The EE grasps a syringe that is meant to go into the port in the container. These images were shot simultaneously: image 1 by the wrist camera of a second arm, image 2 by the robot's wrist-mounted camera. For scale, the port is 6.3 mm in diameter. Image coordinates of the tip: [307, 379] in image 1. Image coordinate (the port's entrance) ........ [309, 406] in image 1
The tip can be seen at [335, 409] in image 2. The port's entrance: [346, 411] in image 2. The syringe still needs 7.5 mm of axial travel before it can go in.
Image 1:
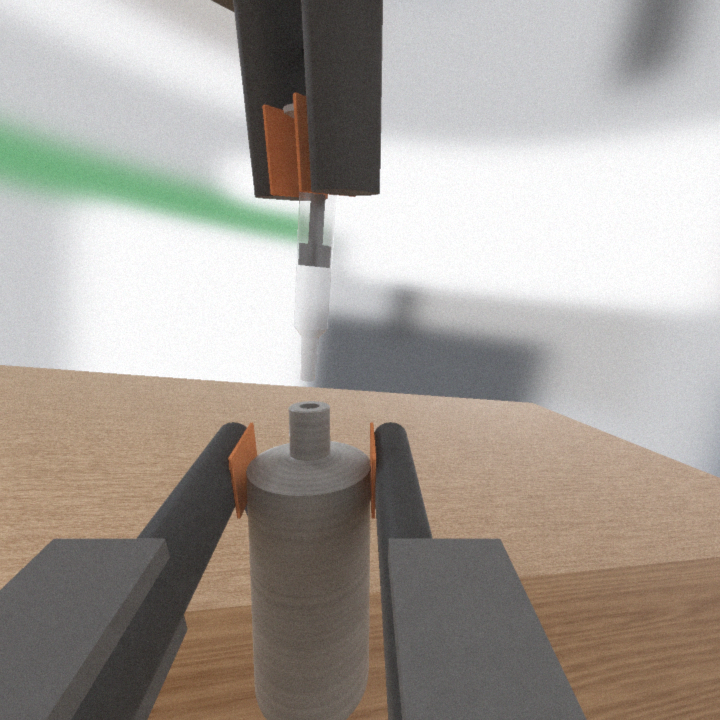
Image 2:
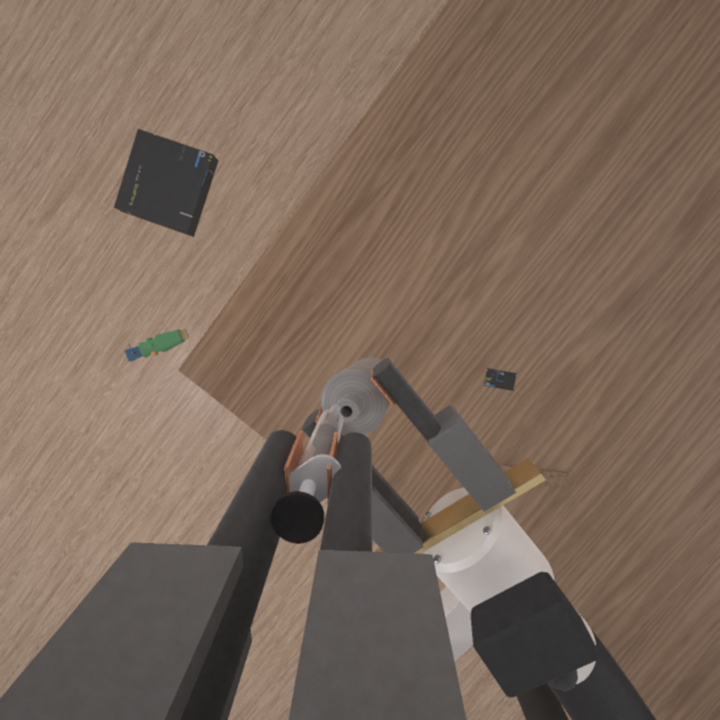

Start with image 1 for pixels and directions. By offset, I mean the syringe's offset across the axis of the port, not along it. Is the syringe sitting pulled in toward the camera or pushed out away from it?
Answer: Pushed out away from the camera, 5.0 mm.
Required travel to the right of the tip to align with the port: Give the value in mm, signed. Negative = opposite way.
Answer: 0.5
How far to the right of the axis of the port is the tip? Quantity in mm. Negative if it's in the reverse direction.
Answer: -0.5
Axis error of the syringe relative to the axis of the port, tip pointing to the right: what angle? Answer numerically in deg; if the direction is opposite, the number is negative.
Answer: -4
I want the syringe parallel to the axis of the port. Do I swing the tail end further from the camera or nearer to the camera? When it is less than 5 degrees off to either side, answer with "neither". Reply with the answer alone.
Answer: further
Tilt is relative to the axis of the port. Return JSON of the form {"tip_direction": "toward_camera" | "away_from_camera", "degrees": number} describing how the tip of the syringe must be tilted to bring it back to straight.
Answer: {"tip_direction": "toward_camera", "degrees": 8}
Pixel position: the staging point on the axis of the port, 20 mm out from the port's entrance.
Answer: [308, 341]
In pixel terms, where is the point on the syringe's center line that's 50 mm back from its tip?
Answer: [317, 212]
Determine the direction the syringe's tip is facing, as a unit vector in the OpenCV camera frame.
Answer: [-0.09, 0.96, 0.25]
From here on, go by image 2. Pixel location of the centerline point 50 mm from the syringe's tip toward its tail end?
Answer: [321, 450]
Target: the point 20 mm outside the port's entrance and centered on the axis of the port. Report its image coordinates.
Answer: [337, 422]
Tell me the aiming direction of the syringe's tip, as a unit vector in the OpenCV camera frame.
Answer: [0.03, -0.15, 0.99]
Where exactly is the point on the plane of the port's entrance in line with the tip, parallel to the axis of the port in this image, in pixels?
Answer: [339, 405]
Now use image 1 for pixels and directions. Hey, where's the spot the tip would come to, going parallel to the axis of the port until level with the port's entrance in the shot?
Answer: [307, 401]
